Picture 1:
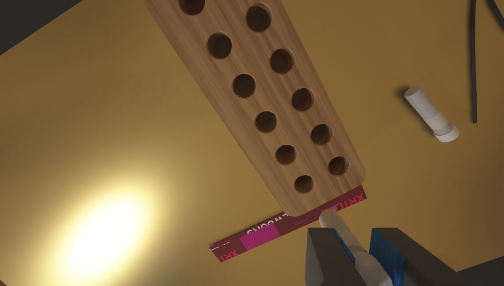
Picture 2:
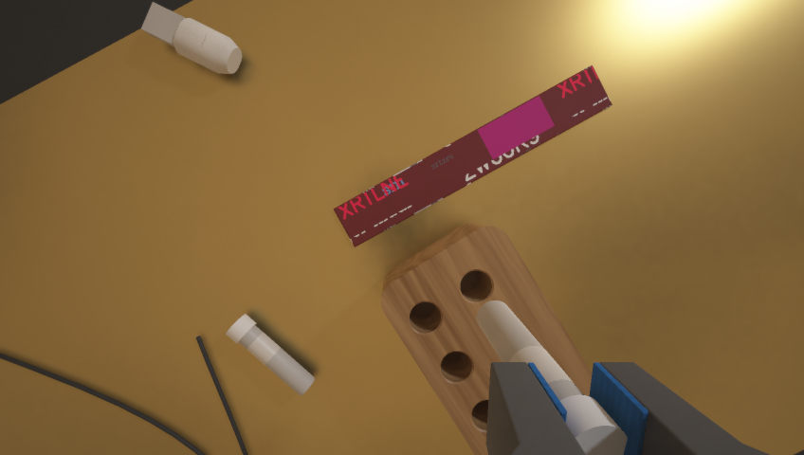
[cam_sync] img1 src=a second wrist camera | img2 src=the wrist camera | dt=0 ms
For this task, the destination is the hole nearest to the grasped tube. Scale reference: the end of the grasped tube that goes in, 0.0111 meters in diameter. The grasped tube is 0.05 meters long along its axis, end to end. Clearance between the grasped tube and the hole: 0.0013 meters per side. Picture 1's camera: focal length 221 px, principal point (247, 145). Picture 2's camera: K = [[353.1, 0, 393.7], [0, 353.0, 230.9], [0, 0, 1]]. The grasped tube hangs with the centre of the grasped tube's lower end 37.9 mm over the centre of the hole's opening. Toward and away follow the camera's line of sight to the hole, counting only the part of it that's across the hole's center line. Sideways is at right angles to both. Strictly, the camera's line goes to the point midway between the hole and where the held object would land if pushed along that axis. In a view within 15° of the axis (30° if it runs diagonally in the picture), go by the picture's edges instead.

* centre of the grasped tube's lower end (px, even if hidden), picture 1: (329, 218)
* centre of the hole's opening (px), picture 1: (304, 184)
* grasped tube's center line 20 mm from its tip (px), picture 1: (340, 237)
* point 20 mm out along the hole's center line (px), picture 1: (312, 201)
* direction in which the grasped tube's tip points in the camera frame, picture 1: [0.13, -0.08, 0.99]
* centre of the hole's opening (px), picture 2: (476, 286)
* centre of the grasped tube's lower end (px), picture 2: (491, 314)
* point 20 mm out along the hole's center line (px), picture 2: (488, 298)
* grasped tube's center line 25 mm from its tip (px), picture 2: (529, 365)
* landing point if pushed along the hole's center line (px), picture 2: (467, 288)
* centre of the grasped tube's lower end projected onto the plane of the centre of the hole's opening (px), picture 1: (309, 183)
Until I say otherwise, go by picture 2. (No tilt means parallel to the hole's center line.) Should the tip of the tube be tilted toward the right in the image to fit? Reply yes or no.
yes
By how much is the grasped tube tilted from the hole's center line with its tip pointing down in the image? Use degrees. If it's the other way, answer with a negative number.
-14
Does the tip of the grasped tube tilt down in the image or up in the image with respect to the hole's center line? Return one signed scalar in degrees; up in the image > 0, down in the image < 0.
+14
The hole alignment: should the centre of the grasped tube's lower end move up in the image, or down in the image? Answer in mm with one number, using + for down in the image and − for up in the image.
-1
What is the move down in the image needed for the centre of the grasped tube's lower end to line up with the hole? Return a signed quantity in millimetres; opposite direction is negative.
-1
